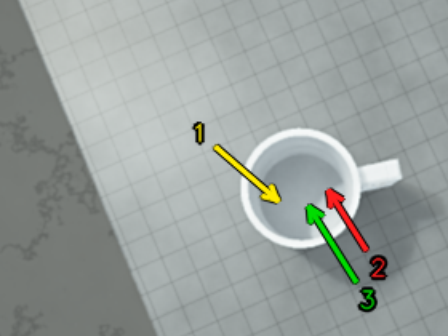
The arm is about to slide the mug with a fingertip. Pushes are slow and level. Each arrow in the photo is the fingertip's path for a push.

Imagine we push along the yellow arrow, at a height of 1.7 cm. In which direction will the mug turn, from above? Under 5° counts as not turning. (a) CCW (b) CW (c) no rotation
a
